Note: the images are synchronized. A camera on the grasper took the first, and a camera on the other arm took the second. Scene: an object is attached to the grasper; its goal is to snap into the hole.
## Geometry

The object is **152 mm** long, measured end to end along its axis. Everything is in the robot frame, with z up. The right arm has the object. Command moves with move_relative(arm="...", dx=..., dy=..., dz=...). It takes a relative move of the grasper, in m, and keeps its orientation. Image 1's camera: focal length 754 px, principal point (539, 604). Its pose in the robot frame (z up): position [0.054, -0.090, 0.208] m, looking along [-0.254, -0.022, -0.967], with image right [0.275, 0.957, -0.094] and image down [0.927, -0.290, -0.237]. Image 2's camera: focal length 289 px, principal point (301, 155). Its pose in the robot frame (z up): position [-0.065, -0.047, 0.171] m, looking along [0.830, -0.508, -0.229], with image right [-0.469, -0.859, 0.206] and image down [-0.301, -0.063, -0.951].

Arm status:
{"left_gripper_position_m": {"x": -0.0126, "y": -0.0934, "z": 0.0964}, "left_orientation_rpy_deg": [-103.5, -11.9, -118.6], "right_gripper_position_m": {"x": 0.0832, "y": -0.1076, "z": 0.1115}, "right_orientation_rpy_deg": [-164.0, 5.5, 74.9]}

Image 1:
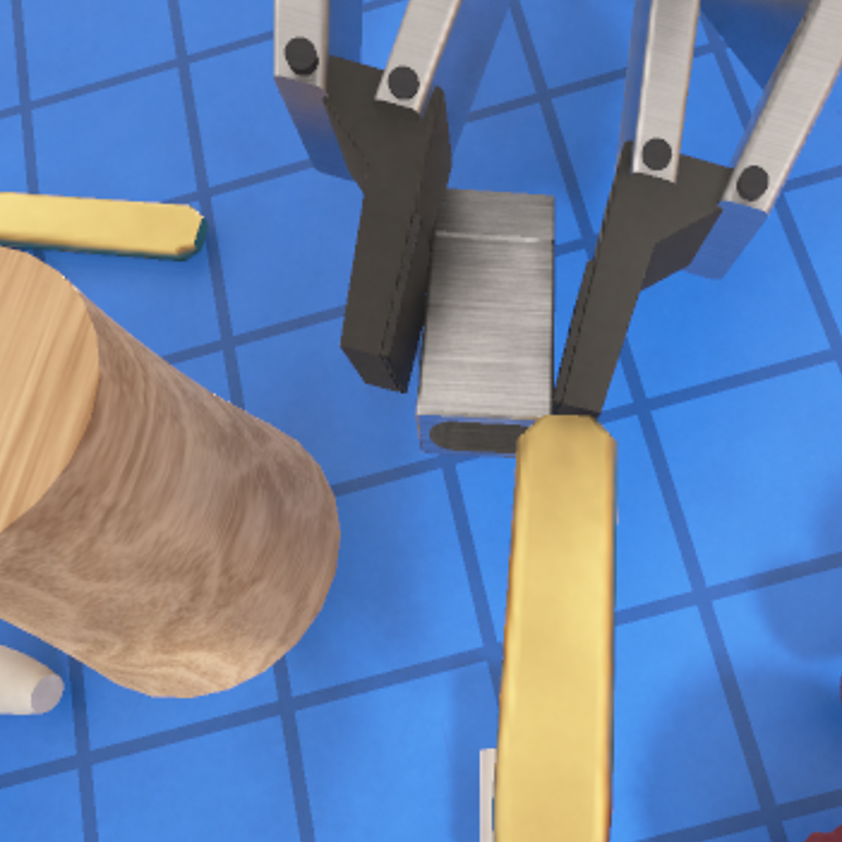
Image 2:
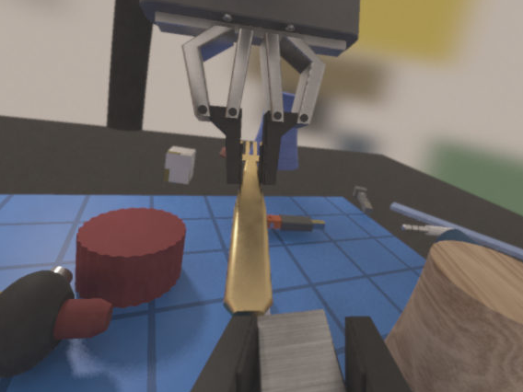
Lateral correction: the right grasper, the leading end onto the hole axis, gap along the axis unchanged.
move_relative(arm="right", dx=-0.0033, dy=-0.0133, dz=-0.0038)
